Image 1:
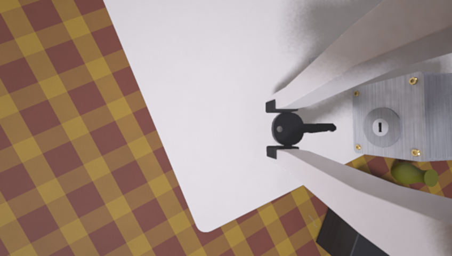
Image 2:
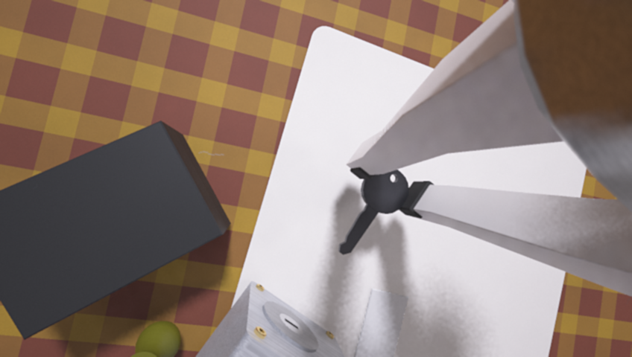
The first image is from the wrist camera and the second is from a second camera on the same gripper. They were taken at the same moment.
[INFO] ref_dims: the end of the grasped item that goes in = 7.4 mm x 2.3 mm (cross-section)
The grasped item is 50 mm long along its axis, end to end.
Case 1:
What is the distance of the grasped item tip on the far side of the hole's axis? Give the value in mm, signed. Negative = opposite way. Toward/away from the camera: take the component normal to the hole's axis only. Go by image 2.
0.1

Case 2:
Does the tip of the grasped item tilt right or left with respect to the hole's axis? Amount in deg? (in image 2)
0 degrees

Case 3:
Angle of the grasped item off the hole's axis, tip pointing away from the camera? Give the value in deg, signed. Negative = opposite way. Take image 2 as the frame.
0

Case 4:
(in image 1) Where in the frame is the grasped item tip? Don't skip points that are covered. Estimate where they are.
[335, 128]

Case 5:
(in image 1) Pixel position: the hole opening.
[380, 127]

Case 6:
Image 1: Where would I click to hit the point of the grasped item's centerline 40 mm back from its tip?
[285, 129]

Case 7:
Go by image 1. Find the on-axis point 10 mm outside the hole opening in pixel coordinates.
[369, 127]

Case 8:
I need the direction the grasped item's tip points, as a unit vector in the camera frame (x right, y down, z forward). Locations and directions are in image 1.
[0.98, -0.01, 0.19]

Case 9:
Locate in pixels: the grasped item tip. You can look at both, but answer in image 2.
[340, 253]

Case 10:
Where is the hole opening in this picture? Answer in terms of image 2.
[291, 323]

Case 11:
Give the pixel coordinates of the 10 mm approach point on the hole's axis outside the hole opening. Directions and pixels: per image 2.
[304, 305]

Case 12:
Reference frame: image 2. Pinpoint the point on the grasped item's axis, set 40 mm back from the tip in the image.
[387, 186]

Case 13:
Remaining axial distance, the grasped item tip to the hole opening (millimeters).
39.1 mm

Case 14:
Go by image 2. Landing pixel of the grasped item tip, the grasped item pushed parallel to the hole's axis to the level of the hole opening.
[291, 323]

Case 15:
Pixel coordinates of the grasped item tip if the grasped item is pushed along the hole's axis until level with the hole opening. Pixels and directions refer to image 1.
[380, 127]
